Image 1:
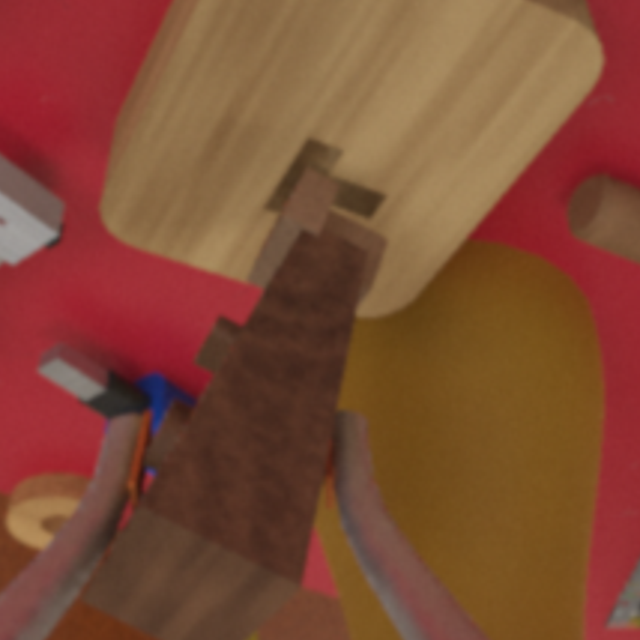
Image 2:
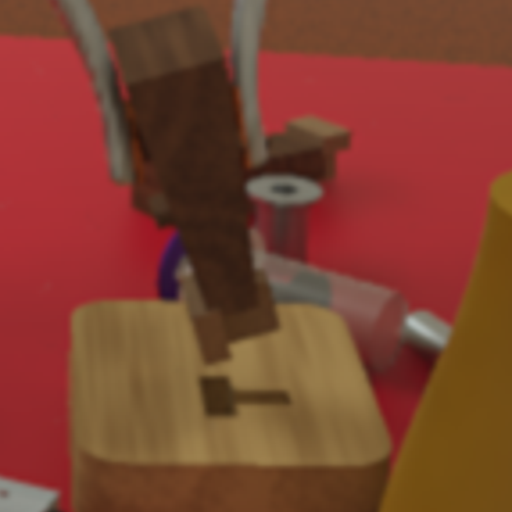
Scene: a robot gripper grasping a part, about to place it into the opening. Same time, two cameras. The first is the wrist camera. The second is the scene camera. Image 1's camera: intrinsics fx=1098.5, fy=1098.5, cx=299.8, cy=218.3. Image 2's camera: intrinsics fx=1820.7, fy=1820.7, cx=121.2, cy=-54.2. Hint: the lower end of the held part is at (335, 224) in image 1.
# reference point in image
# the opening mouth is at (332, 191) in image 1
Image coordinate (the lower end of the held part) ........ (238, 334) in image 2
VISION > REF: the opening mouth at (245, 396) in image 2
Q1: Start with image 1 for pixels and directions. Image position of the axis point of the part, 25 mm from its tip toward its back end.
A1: (299, 311)
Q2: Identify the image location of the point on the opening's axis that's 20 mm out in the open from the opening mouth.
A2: (334, 258)
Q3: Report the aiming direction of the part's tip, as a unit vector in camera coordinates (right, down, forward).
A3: [0.29, -0.65, 0.70]
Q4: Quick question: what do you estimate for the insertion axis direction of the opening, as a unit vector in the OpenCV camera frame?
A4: [0.00, -0.71, 0.71]
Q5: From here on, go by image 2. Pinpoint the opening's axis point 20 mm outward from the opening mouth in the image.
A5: (249, 325)
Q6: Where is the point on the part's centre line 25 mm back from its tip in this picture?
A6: (217, 252)
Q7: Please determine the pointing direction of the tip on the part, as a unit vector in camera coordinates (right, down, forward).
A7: [0.24, 0.92, 0.32]
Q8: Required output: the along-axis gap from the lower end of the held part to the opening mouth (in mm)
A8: 15.2
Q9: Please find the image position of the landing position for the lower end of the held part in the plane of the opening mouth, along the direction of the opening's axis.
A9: (235, 388)
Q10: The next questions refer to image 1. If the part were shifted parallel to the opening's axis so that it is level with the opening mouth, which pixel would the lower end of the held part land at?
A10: (333, 173)
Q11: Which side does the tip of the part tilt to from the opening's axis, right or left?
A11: Right
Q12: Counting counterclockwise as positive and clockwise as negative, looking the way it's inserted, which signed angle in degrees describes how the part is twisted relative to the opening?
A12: 4°
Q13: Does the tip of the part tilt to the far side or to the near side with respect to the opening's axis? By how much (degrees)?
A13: 2 degrees to the far side
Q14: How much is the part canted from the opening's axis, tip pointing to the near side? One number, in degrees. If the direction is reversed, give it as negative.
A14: -2
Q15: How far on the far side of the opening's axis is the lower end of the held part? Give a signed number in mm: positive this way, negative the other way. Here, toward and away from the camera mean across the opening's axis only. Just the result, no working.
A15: -5.1
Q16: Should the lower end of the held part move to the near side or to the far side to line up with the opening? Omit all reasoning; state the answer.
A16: Far side
